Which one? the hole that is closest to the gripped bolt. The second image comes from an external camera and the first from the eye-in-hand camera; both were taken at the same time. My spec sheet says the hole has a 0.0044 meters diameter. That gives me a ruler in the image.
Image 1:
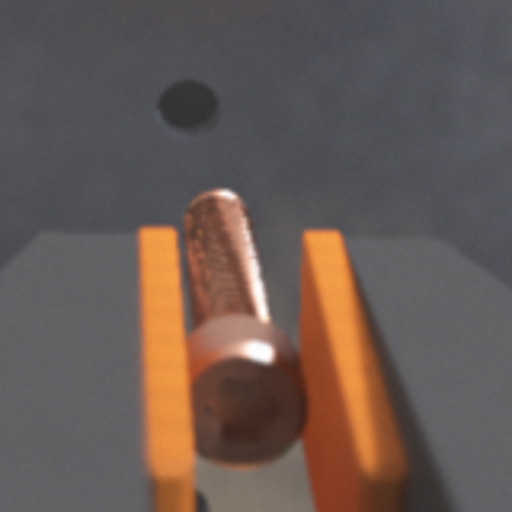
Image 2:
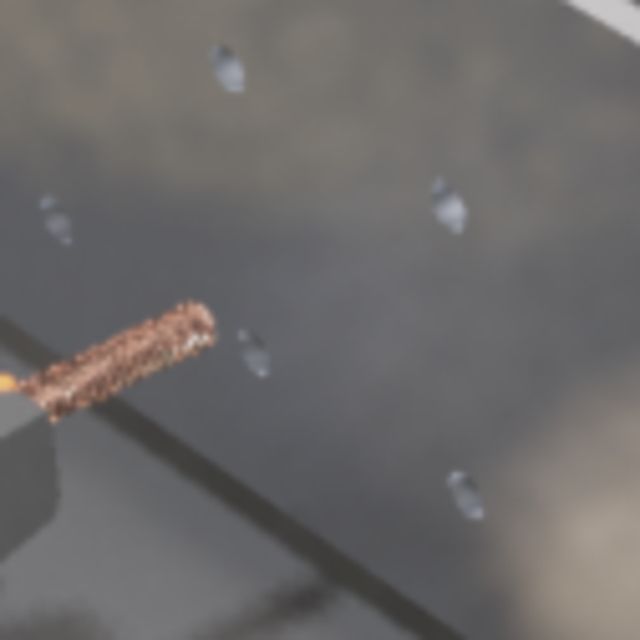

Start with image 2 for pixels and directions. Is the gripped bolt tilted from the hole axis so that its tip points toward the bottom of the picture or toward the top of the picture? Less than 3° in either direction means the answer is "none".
none
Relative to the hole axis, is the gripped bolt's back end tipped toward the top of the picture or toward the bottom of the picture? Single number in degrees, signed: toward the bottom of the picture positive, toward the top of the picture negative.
0
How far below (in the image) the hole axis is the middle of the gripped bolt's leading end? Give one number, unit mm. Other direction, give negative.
-0.1
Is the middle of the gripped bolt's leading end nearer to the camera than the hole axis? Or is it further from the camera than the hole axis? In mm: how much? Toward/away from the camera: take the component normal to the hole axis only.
1.1 mm nearer
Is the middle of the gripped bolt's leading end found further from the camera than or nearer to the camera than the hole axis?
nearer
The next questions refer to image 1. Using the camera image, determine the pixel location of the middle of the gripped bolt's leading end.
(217, 222)
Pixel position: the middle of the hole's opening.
(188, 110)
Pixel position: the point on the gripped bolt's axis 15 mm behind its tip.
(230, 318)
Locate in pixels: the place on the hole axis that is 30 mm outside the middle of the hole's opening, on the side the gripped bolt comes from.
(205, 260)
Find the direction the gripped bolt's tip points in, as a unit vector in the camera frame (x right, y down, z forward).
[0.00, -0.15, 0.99]
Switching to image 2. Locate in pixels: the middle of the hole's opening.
(447, 206)
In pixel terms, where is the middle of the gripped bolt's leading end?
(201, 323)
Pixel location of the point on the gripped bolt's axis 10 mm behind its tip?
(97, 373)
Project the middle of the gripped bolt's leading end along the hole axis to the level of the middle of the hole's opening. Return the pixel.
(453, 202)
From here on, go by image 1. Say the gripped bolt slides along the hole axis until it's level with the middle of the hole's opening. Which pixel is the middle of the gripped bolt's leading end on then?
(200, 100)
